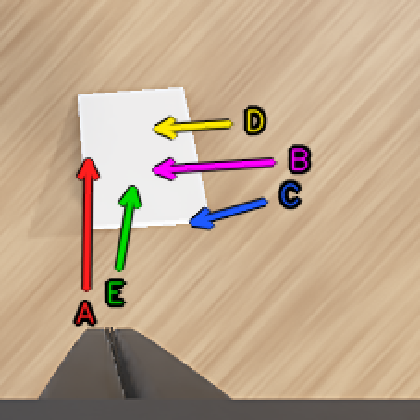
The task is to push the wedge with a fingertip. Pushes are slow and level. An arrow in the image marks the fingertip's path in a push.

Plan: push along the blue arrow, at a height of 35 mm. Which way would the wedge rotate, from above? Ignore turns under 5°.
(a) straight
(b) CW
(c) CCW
b
